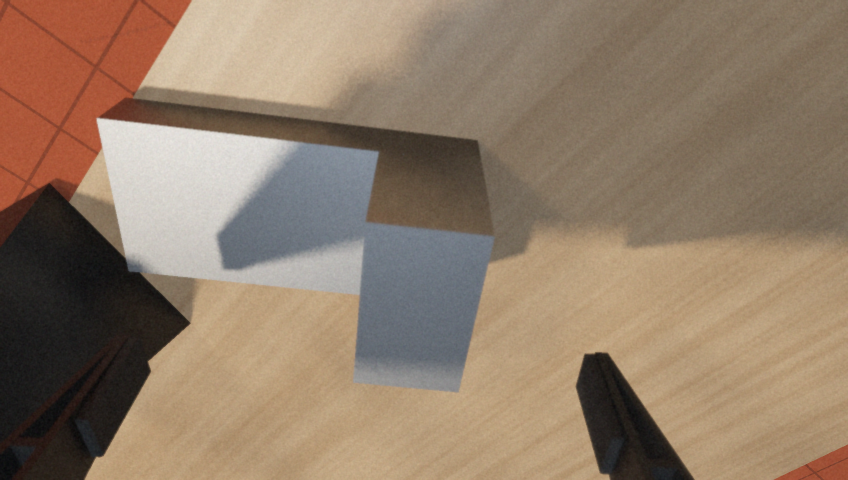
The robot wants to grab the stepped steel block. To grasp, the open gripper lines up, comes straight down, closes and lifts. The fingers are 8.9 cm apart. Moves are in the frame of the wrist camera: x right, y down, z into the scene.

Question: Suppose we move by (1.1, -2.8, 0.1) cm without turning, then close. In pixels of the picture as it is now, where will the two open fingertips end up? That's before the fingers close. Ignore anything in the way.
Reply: (202, 219) and (629, 235)

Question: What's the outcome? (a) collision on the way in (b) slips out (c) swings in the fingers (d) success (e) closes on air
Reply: d
